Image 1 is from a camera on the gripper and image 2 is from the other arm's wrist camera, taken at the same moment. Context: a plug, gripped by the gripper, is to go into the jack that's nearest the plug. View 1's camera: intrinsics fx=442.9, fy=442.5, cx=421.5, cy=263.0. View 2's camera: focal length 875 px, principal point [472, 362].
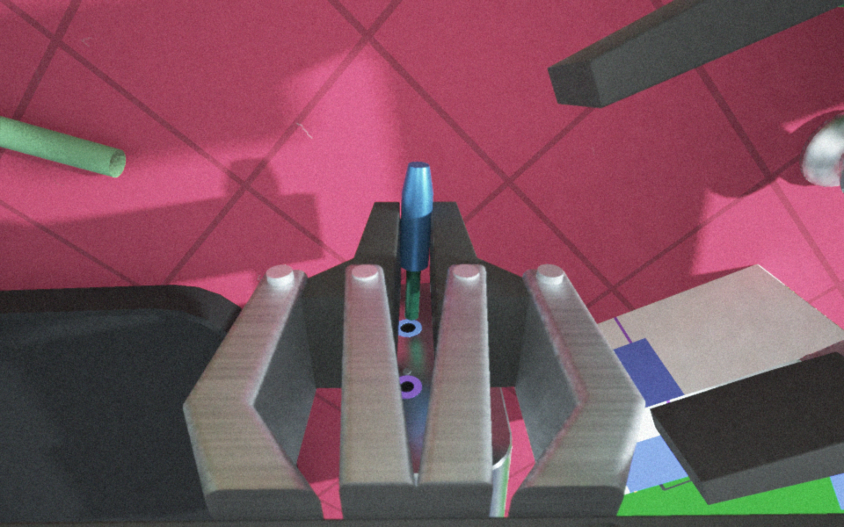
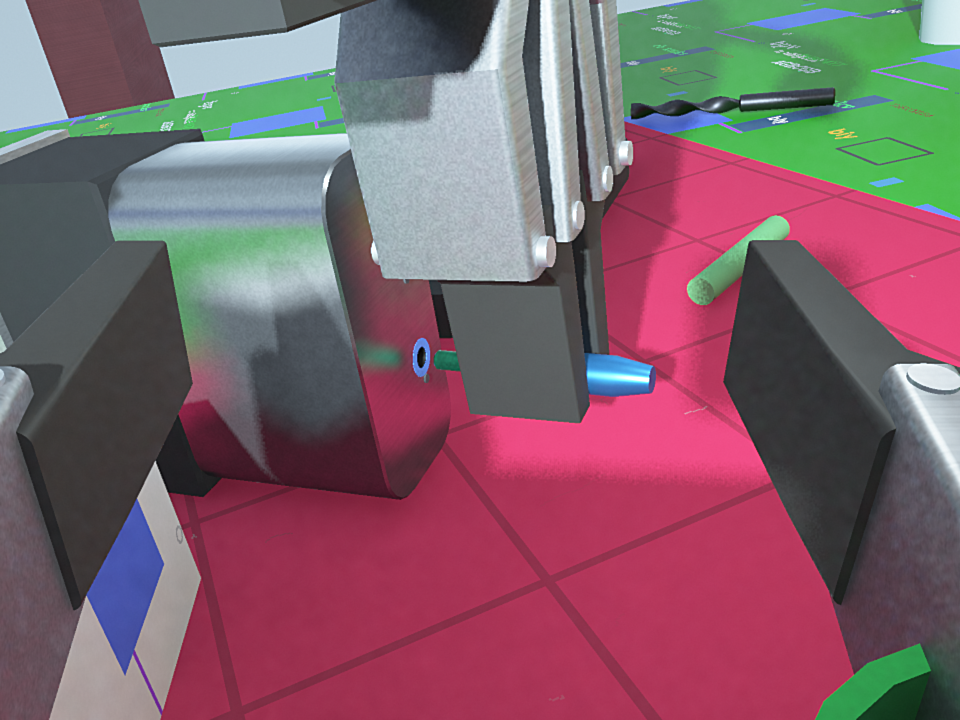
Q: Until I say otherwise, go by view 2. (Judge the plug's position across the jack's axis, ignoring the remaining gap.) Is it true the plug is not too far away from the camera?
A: Yes
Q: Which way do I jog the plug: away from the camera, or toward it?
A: away
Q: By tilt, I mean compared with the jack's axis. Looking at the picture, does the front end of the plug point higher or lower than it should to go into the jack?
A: higher
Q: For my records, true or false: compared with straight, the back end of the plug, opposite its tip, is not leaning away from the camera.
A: True
